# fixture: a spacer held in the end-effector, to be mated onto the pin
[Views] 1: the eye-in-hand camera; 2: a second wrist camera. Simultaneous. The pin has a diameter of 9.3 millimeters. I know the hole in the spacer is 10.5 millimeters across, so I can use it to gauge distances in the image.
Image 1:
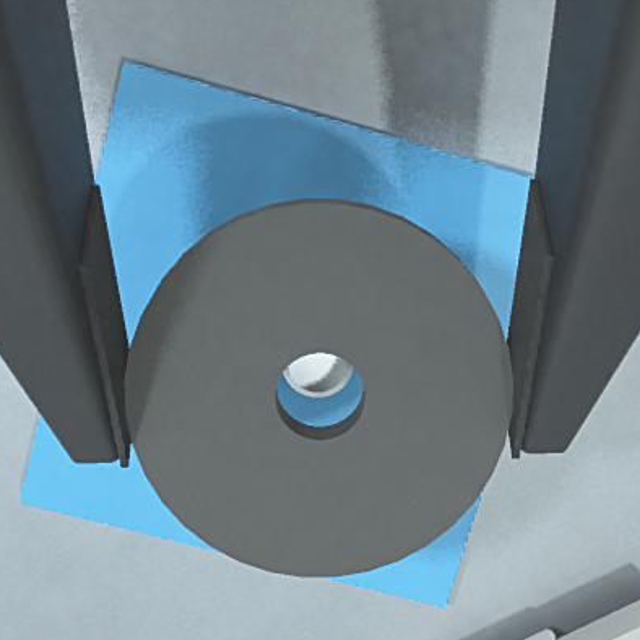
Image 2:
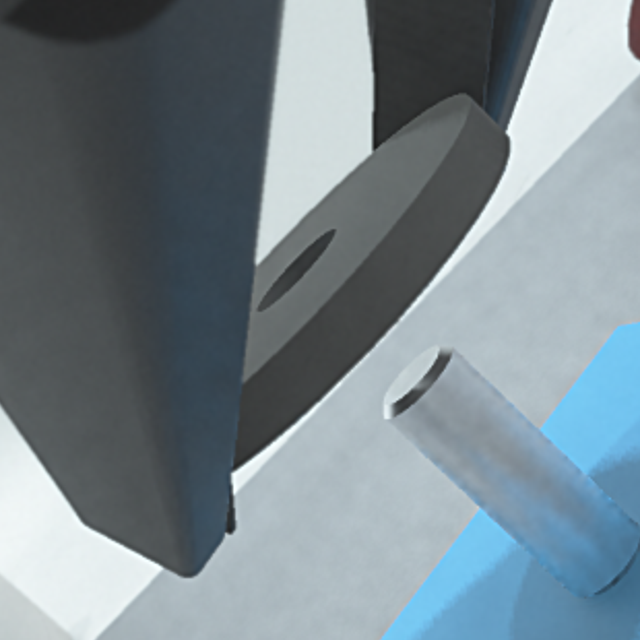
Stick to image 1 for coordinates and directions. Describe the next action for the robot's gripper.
It's lined up and straight, so guide it straight on.
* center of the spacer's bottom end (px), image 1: (319,384)
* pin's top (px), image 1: (317,364)
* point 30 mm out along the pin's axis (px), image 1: (318,436)
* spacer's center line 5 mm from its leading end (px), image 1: (320,396)
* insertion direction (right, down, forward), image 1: [-0.04, -0.23, 0.97]
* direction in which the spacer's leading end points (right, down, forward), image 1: [-0.05, -0.23, 0.97]
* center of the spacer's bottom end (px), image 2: (338,309)
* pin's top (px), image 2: (411,375)
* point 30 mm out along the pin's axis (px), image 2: (178,154)
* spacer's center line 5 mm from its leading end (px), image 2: (299,273)
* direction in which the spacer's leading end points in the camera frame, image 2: [0.71, 0.68, 0.16]
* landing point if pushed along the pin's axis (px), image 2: (409,377)
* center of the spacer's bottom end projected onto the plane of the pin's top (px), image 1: (319,365)

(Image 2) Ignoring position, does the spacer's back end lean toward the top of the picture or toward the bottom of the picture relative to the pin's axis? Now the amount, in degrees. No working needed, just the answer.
0°
